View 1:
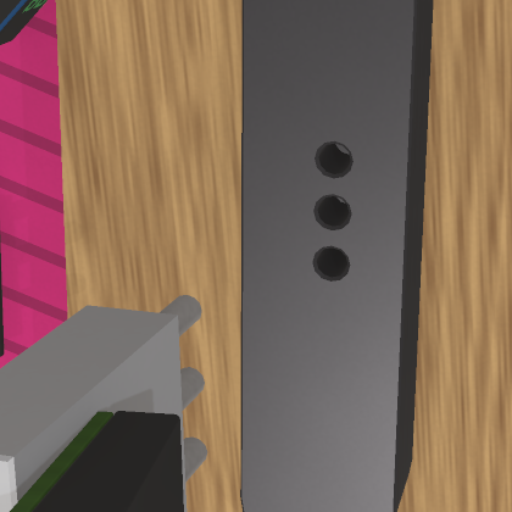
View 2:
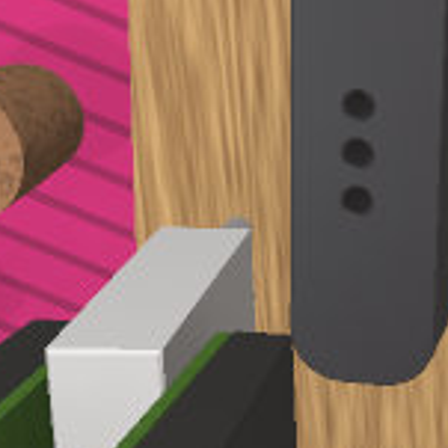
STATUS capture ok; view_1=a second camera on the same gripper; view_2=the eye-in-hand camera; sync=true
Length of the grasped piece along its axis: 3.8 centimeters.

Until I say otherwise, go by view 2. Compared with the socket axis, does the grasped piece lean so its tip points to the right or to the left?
left
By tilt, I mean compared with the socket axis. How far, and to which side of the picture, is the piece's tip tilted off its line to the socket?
6° to the left
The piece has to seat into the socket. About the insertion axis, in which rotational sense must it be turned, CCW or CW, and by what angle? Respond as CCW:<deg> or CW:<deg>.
CW:2
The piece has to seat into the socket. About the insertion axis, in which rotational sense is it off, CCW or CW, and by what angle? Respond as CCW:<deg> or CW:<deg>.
CCW:2
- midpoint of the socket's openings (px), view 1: (332, 212)
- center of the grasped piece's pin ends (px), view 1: (190, 381)
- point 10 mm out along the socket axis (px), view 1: (316, 235)
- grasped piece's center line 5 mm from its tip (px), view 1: (168, 403)
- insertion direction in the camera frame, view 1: [0.06, -0.27, 0.96]
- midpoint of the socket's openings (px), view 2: (357, 154)
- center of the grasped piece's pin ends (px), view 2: (241, 296)
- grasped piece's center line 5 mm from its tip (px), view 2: (228, 315)
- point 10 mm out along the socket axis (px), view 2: (338, 173)
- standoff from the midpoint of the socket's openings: 55 mm
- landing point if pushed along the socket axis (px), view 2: (373, 155)
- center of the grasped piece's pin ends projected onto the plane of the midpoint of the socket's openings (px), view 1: (315, 210)
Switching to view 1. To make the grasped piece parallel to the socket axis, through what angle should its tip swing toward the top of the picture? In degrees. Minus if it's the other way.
1
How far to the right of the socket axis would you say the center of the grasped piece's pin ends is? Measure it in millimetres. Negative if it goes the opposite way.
-3
